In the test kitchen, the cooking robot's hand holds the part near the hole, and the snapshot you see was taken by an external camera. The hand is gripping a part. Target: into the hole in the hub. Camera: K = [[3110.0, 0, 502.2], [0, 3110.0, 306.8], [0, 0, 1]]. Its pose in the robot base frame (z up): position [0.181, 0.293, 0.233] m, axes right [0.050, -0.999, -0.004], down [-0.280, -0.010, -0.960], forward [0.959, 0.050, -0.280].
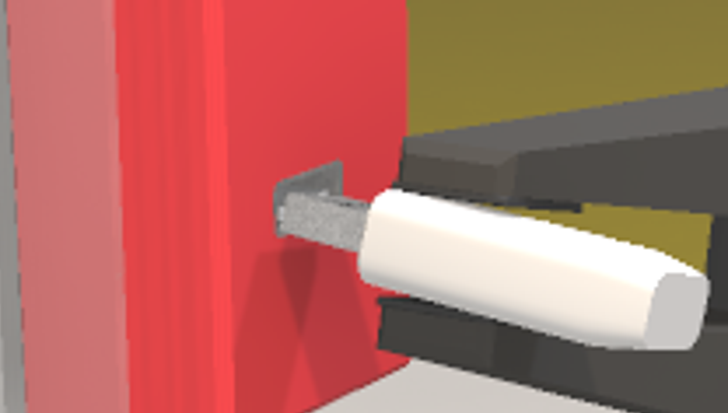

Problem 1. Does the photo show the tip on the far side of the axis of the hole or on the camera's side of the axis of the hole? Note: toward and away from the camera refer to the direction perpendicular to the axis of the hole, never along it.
camera's side
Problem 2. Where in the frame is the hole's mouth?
x=309, y=198
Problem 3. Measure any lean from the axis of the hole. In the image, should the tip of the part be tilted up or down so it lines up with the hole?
down
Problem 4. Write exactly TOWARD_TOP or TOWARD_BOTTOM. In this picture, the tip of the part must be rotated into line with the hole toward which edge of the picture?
TOWARD_BOTTOM
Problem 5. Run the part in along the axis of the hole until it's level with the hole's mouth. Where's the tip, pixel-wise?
x=299, y=211
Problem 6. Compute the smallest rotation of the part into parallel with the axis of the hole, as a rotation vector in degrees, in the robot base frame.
[-5, 3, 0]
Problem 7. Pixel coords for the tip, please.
x=310, y=213
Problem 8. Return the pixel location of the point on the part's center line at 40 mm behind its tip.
x=620, y=296
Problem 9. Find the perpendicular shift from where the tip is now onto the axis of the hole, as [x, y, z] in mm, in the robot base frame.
[1.7, -0.9, 1.1]
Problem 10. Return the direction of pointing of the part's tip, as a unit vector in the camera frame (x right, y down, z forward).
[-0.86, -0.24, 0.46]
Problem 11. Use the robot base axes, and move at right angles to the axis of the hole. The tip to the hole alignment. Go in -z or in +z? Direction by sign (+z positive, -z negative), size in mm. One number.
1.1
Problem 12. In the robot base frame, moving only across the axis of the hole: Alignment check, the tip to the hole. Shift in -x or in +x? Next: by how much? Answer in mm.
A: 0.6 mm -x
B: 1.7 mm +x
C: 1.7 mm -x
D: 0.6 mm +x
B
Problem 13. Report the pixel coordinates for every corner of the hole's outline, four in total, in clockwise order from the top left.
x=276, y=187, x=339, y=164, x=340, y=208, x=277, y=233
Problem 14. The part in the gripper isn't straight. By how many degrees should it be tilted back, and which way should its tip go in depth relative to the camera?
2°, tip away from the camera
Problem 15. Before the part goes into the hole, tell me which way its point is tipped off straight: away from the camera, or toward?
Toward
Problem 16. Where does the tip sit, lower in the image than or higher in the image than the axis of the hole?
lower
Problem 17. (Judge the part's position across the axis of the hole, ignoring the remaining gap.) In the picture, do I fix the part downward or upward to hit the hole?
Fix it upward in the picture.
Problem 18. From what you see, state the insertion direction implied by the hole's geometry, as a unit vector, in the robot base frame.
[0.47, 0.88, 0.00]
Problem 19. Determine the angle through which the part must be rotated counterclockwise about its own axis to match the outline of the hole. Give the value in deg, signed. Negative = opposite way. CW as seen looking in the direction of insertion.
15
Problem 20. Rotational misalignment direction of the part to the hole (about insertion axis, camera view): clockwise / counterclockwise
clockwise
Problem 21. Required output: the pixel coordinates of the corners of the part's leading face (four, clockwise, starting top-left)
x=285, y=191, x=341, y=195, x=333, y=234, x=277, y=231
